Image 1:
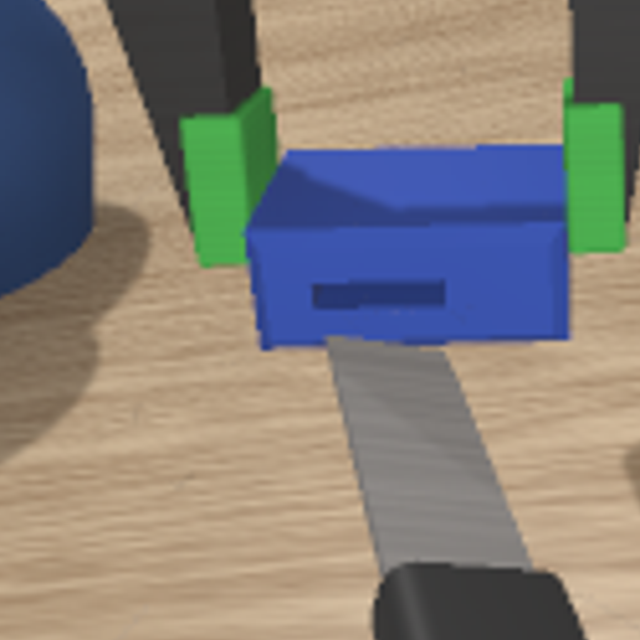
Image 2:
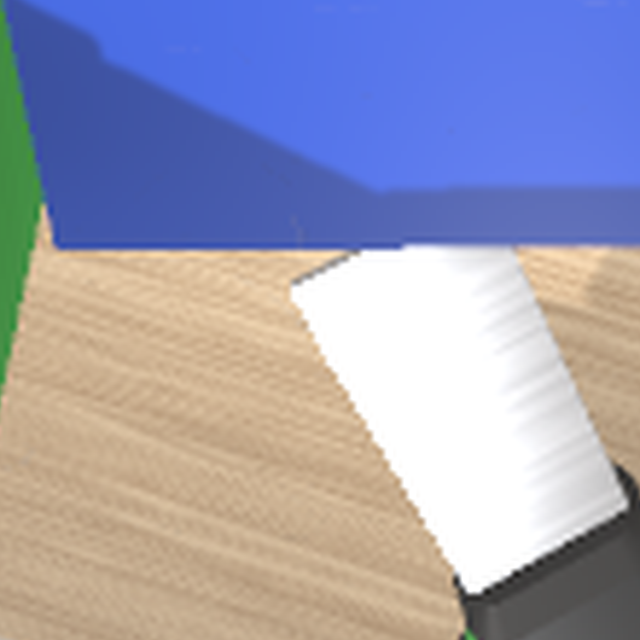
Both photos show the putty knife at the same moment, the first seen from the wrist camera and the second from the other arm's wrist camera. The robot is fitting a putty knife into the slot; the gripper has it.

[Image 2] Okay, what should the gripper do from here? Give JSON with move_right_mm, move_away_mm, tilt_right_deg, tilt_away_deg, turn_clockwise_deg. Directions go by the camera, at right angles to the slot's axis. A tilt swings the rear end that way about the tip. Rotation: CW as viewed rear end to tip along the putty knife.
{"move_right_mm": -2.5, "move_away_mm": 0.0, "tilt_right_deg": -15, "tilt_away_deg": 1, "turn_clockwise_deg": -18}

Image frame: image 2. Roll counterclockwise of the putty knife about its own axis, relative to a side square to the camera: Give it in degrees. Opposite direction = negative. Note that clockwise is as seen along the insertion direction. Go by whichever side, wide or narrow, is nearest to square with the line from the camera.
9.7
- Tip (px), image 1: [385, 344]
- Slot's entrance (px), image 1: [378, 294]
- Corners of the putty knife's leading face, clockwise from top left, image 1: [326, 334], [443, 350], [442, 354], [325, 339]
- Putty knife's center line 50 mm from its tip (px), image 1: [471, 611]
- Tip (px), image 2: [387, 235]
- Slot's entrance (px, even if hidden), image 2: [346, 124]
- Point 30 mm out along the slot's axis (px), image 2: [354, 368]
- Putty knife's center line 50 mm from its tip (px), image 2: [555, 556]
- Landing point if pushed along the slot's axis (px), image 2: [386, 122]
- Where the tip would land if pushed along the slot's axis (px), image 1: [398, 295]

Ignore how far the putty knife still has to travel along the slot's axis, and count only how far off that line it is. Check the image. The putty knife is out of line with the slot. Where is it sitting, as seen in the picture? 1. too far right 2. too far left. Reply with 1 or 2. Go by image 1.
1

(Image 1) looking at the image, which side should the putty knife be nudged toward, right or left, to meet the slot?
left
